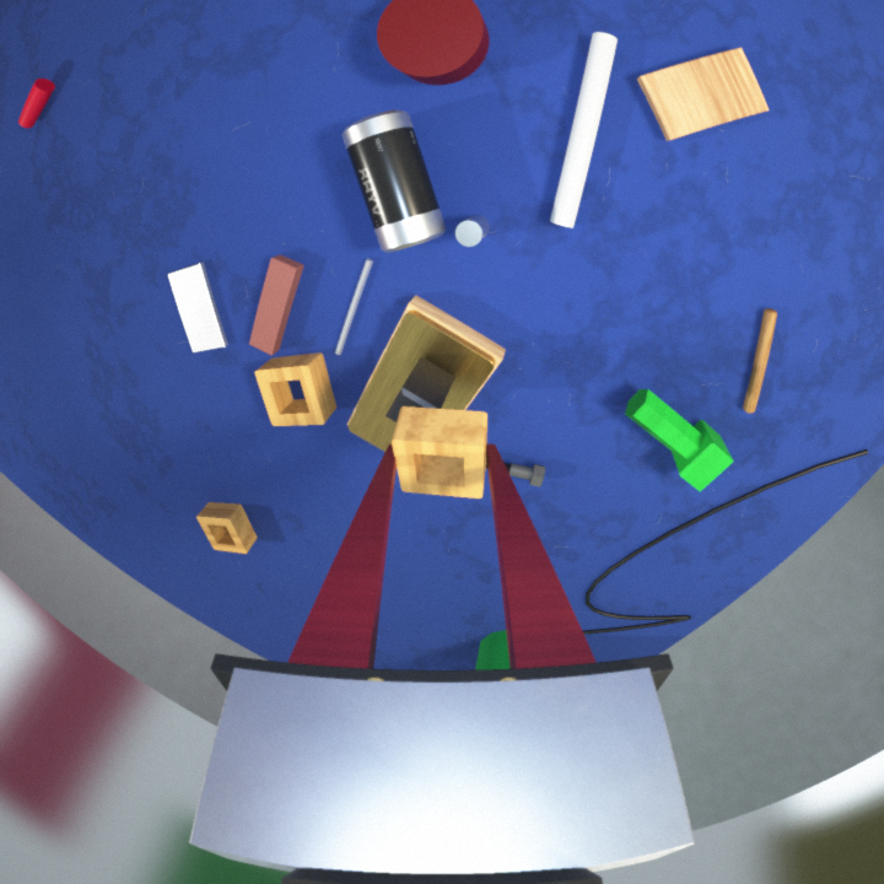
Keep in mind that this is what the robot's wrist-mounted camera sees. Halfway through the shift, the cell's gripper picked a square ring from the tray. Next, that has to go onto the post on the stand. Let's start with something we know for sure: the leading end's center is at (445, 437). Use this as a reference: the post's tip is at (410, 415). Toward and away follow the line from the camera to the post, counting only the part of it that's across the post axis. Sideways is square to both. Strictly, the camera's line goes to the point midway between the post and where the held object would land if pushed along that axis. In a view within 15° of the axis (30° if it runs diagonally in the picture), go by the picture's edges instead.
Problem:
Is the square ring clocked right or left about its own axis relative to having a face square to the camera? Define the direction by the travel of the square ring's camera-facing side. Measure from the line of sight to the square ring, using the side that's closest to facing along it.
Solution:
Left
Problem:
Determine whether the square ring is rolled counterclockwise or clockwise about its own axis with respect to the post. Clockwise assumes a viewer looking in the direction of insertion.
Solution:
Counterclockwise
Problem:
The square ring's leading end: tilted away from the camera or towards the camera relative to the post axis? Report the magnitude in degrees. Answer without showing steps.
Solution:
8° towards
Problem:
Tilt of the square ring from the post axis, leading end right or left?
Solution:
Left
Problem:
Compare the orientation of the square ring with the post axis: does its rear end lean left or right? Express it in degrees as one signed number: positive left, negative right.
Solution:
-10
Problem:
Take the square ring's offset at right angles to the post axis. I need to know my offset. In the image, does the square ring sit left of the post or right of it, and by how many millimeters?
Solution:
Right of it, 19 mm
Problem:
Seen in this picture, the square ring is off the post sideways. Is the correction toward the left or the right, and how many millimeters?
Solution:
Toward the left, 19 mm
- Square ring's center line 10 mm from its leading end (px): (442, 454)
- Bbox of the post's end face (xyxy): [388, 394, 433, 435]
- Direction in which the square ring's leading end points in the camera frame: [0.14, -0.76, 0.63]
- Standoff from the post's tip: 7 mm
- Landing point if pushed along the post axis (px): (449, 428)
